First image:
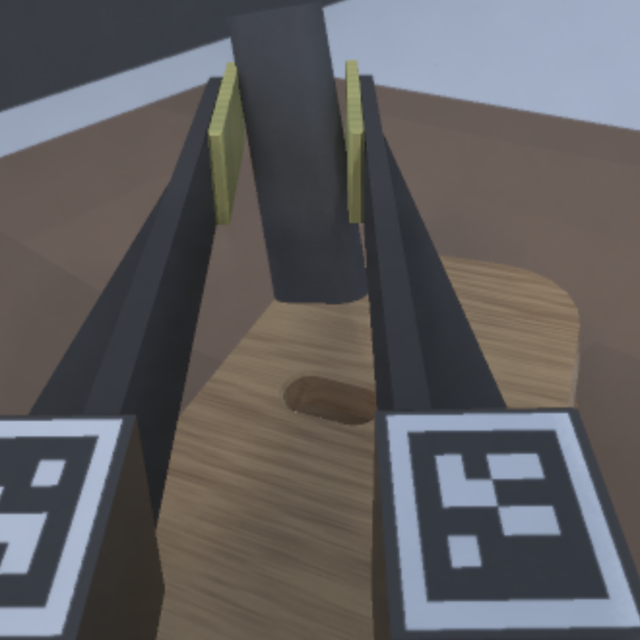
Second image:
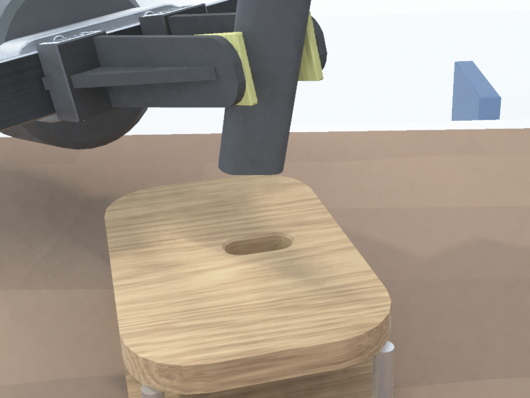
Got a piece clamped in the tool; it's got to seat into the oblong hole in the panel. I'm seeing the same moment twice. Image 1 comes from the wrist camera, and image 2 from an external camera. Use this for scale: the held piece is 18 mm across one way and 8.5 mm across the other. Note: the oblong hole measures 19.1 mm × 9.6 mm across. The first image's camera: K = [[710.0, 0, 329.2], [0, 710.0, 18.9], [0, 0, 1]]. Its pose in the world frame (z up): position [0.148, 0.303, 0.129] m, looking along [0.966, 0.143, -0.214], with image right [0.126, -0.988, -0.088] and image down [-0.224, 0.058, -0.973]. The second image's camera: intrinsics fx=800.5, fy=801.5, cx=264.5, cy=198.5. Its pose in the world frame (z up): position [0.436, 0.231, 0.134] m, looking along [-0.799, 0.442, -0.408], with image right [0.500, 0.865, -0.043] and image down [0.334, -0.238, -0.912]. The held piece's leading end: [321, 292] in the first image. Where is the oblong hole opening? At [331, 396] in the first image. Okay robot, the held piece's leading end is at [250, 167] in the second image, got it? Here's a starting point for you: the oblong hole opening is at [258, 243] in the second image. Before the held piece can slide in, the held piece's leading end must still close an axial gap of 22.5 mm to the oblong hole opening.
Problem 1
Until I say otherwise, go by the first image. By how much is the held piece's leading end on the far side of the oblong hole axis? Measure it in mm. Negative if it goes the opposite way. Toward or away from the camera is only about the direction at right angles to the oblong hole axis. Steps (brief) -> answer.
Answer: The first image: bottom at [321, 292], oblong hole at [331, 396]
The second image: bottom at [250, 167], oblong hole at [258, 243]
Let g be the gap along the axis, d the offset away from the first image's camera, and s the offset to the right in the first image
s ≈ 0.1 mm
In the first image it looks 16.3 mm out along the axis: 0.76 g + 0.65 d = 16.3
In the second image it looks 20.5 mm out along the axis: 0.89 g - 0.35 d - 0.29 s = 20.5
Solving: g = 22.6 mm, d = -1.3 mm
Answer: -1.3

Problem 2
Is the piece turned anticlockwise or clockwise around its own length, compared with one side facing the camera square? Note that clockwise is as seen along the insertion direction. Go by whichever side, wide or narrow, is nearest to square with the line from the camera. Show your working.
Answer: Across its bottom, its midline runs from [277, 292] to [367, 293]
Square to the camera, that would run from [271, 302] to [370, 283]
So it's rolled about 28° clockwise
Answer: Clockwise

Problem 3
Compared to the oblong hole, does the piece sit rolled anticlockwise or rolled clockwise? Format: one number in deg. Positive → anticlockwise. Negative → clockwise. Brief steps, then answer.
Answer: Across its bottom, its midline runs from [277, 292] to [367, 293]
Matched to the oblong hole, that would run from [278, 291] to [366, 294]
So it's rolled about 2° anticlockwise
Answer: 2

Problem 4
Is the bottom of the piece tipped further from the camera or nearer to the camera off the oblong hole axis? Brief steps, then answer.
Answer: If it were straight, the piece would be seen about 57° from end-on
It's seen about 68° from end-on
Its tail end leans 68 - 57 = 11° further from the camera, so its bottom points nearer to the camera
Answer: Nearer

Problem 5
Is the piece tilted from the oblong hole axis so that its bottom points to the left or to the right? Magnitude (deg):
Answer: Right, 4 degrees

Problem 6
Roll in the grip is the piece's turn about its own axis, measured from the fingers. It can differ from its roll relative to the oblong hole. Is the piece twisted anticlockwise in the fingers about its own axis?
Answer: No
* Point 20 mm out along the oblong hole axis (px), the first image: [321, 301]
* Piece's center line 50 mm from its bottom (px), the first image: [274, 15]
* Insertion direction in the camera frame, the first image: [0.09, 0.97, 0.21]
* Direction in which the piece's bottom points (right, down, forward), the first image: [0.16, 0.99, 0.03]
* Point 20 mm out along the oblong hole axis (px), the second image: [254, 177]
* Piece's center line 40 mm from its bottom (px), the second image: [271, 23]
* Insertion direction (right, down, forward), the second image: [0.04, 0.91, 0.41]
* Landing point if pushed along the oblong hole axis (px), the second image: [254, 241]
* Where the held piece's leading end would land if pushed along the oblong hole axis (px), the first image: [332, 401]
